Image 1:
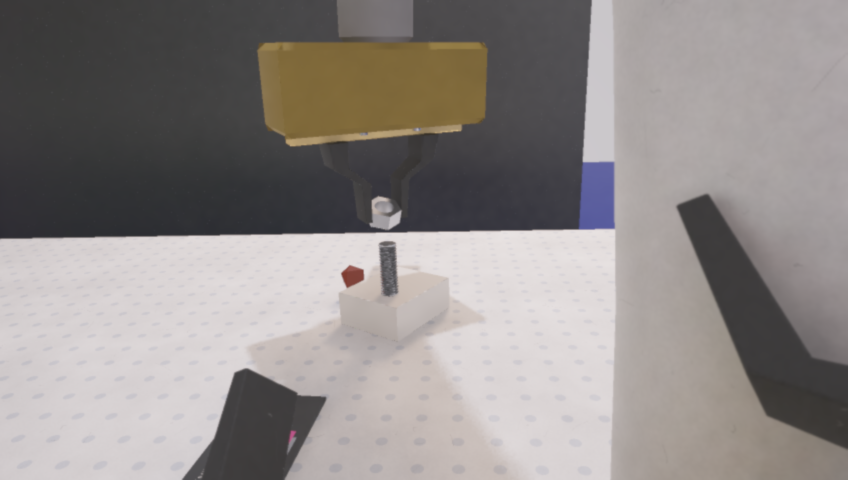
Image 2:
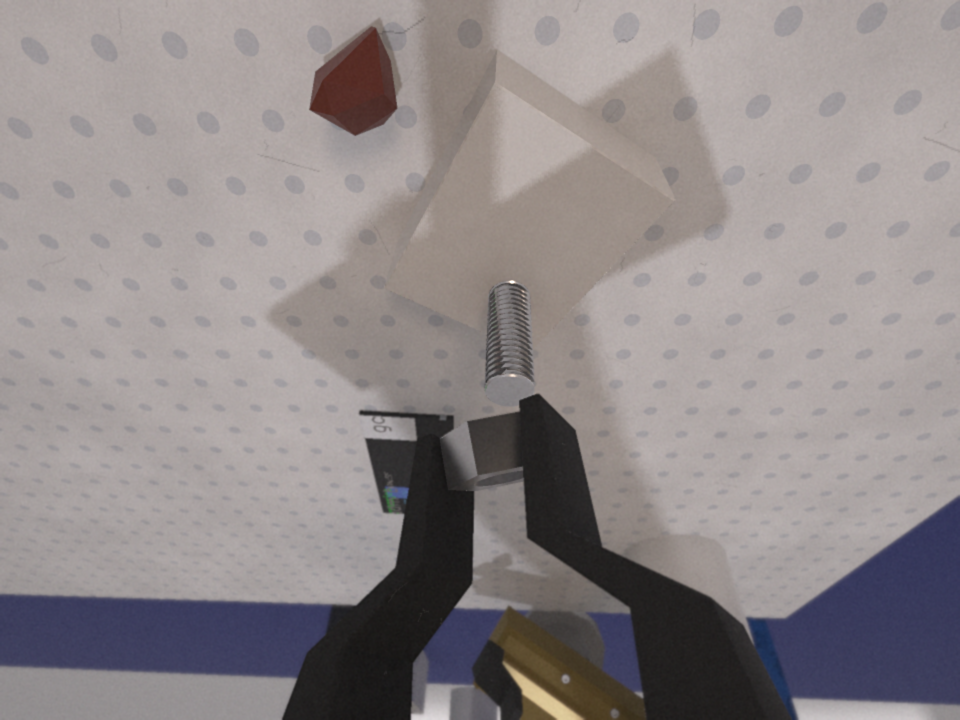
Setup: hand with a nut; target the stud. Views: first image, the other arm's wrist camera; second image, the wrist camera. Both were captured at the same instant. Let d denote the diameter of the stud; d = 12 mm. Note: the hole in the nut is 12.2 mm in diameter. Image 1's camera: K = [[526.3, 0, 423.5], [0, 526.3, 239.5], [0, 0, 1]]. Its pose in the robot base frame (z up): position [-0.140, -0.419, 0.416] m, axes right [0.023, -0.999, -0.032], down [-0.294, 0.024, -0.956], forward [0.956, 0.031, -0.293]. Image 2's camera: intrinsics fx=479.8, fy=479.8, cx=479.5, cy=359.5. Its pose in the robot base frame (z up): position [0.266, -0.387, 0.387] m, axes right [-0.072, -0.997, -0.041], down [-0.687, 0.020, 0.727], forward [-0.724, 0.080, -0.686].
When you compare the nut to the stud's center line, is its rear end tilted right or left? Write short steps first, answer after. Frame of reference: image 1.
Leading end at (382, 219)
10 mm back along its center line: (384, 206)
If it were straight, that would be at (381, 204)
The difference has a component of 2.6 px right
At about 1.58 px/mm, that's 2.6 / 1.58 = 1.6 mm
Its rear end leans asin(1.6 / 10) = 9° that way, so its leading end points left
Answer: Right

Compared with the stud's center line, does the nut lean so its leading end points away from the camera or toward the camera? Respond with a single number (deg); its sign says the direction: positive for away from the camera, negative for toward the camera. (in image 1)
23

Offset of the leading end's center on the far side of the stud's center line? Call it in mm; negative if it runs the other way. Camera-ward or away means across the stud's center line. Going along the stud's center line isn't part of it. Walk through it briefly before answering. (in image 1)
Image 1: leading end at (382, 219), stud at (387, 243)
Image 2: leading end at (494, 427), stud at (509, 392)
Let g be the gap along the axis, d the offset away from image 1's camera, and s the offset to the right in image 1
s ≈ -2.3 mm
In image 1 it looks 15.4 mm out along the axis: 0.96 g + 0.3 d = 15.4
In image 2 it looks 7.2 mm out along the axis: 0.77 g - 0.63 d - 0.09 s = 7.2
Solving: g = 14.1 mm, d = 6.2 mm
Answer: 6.2

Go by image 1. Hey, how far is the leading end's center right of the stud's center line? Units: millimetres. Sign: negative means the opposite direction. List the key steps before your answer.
Leading end at (382, 219), stud at (387, 243)
Gap along the axis ≈ 14.2 mm
Pushed straight on, it lands at (383, 240)
Its miss has a component of 3.6 px left
Scale that way ≈ 1.55 px/mm
Offset = 3.6 / 1.55 = 2.3 mm
Answer: -2.3

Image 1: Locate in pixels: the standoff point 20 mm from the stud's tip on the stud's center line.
(385, 212)

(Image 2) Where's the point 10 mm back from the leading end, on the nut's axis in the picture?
(504, 477)

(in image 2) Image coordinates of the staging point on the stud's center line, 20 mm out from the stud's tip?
(509, 468)

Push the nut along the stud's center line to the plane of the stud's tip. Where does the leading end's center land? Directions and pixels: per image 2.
(495, 374)

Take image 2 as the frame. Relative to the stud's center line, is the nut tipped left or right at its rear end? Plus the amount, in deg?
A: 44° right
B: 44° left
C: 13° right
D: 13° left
C

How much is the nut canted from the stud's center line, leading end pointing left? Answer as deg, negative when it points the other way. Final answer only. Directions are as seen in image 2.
13

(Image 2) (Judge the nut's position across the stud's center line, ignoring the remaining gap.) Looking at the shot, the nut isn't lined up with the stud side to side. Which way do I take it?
Right

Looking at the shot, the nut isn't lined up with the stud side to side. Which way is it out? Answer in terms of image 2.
Left

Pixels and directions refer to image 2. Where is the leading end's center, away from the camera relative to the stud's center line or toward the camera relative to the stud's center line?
Toward
